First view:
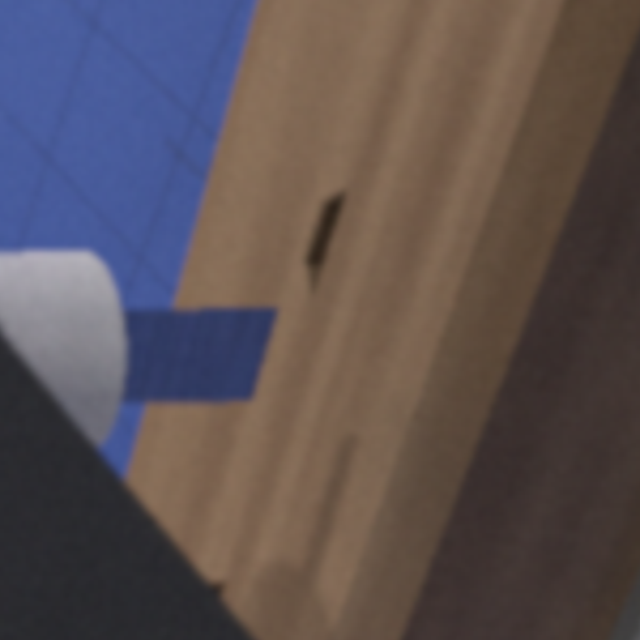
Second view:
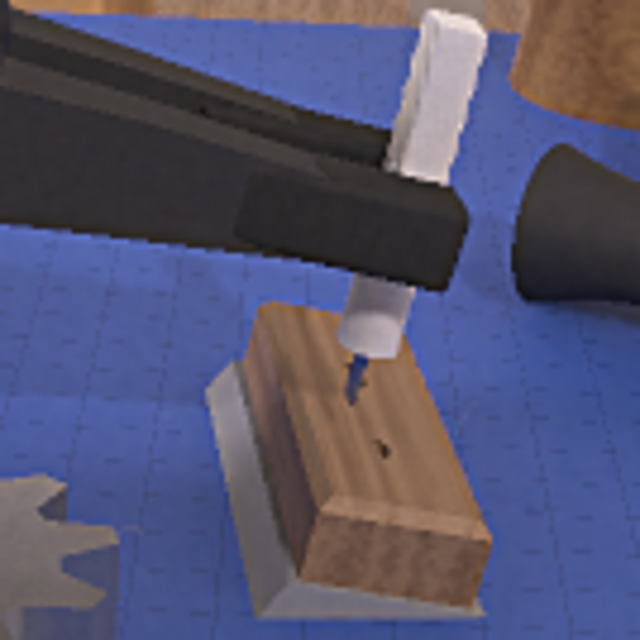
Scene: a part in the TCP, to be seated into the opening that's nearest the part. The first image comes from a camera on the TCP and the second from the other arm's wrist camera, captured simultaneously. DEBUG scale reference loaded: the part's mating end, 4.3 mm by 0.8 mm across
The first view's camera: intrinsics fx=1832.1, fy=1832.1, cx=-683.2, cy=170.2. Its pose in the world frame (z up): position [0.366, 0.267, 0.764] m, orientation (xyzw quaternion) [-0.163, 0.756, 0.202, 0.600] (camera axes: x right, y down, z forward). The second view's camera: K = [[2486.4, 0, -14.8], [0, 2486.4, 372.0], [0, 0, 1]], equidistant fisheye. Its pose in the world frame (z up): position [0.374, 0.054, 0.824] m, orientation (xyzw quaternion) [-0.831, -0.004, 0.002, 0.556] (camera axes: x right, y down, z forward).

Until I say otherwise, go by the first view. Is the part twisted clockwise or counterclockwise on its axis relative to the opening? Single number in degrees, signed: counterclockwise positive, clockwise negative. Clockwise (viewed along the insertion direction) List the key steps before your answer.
Across its tip, its midline runs from (248, 392) to (274, 303)
Matched to the opening, that would run from (248, 392) to (274, 303)
So it's rolled about 0°
=> 0
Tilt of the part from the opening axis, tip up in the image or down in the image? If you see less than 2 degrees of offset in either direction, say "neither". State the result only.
neither
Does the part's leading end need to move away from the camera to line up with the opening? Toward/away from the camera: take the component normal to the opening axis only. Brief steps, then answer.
The first view: tip at (261, 348), opening at (320, 239)
The second view: tip at (350, 400), opening at (383, 448)
Let g be the gap along the axis, d the offset away from the first view's camera, and s the offset downward in the first view
s ≈ 4.2 mm
In the first view it looks 2.1 mm out along the axis: 0.86 g + 0.51 d - 0.01 s = 2.1
In the second view it looks -5.1 mm across the axis (right is positive): 0.66 d - 0.75 s = -5.1
Solving: g = 4.2 mm, d = -3.0 mm
=> Yes
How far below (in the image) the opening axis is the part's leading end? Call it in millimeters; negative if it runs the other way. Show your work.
Tip at (261, 348), opening at (320, 239)
Gap along the axis ≈ 4.3 mm
Pushed straight in, it lands at (372, 346)
Its miss has a component of 107.8 px down in the image
Scale that way ≈ 25.92 px/mm
Offset = 107.8 / 25.92 = 4.2 mm
=> +4.2
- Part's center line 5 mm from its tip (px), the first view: (129, 351)
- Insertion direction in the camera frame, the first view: [1.00, -0.02, 0.03]
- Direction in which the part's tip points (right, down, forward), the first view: [1.00, -0.02, 0.01]
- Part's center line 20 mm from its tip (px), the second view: (398, 234)
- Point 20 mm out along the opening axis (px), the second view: (429, 283)
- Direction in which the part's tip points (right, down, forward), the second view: [-0.21, 0.91, 0.36]
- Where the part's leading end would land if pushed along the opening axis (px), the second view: (340, 434)
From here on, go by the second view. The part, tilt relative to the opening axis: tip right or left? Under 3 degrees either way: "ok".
ok
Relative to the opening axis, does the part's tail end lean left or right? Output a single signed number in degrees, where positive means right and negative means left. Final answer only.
+1
